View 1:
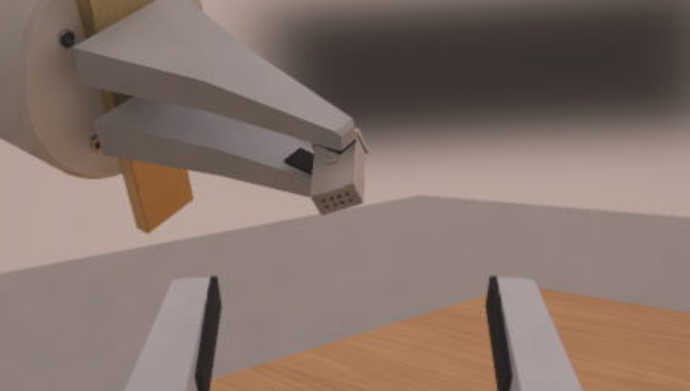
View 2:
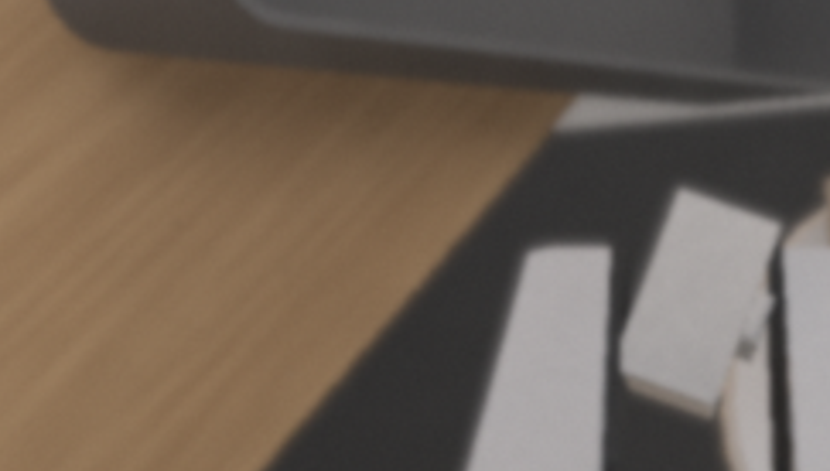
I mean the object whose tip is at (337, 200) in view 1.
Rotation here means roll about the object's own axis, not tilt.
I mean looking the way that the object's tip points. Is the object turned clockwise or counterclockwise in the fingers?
clockwise
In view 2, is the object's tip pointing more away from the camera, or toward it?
away
